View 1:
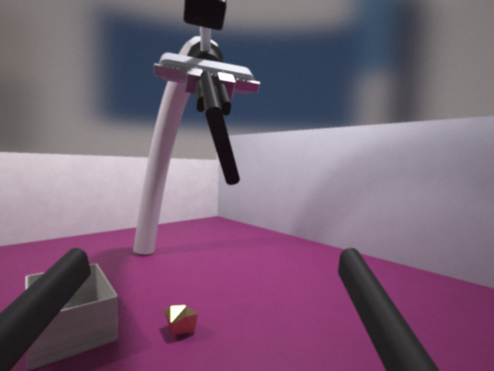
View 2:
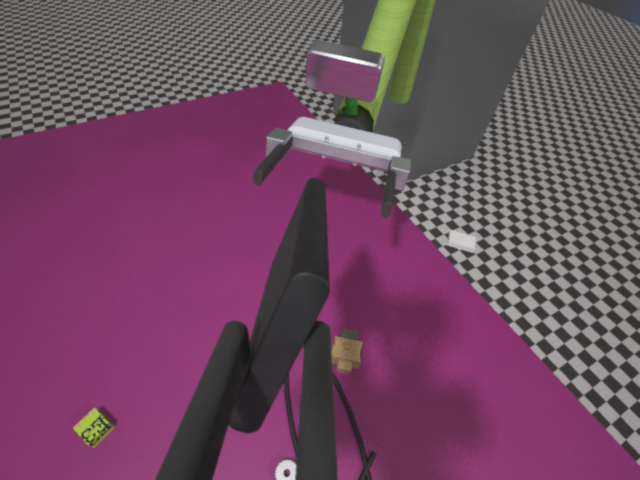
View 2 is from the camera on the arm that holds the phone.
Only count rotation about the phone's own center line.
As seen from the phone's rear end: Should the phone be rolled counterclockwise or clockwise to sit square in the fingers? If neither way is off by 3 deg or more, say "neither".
Counterclockwise
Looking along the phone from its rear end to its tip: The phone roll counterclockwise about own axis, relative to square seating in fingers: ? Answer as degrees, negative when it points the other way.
-24
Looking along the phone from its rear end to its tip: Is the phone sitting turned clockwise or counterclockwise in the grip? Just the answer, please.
Clockwise
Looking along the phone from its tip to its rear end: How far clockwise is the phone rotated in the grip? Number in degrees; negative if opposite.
-24
